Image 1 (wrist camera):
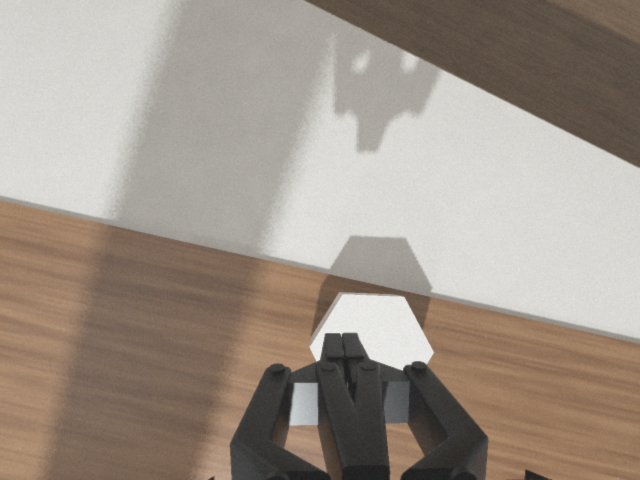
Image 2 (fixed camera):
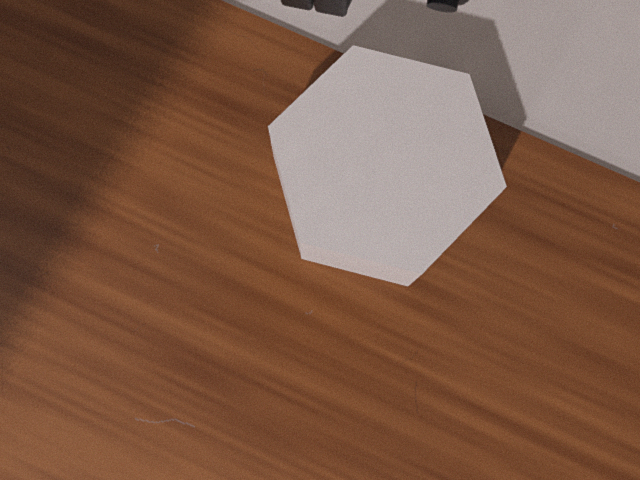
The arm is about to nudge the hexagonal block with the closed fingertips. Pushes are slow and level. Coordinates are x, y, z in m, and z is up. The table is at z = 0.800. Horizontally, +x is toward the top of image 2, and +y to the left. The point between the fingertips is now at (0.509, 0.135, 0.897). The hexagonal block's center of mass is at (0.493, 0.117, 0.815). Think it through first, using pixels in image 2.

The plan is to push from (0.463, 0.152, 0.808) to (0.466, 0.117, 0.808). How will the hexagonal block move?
Center of mass: (381, 170)
Path: (263, 275) to (382, 266)
Looking along the push, its line passes 0.027 m right of the center of mass.
Pushing on the right turns it counterclockwise.
Answer: It slides, and turns counterclockwise by about 35° (seen from above).
